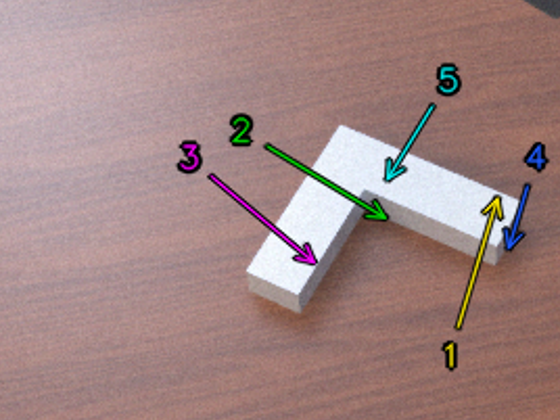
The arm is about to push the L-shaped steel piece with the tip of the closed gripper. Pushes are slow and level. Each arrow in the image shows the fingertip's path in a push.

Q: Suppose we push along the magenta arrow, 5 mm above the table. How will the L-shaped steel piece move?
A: It slides, and turns counterclockwise by about 25° (seen from above).
